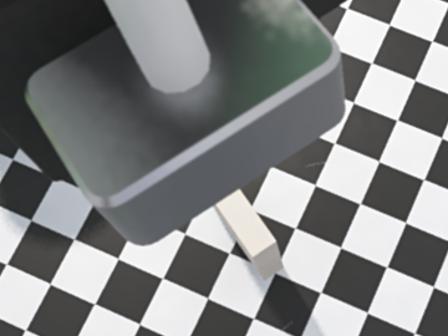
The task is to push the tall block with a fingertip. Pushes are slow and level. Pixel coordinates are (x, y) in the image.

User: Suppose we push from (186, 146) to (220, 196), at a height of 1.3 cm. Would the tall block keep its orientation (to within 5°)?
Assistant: Yes.
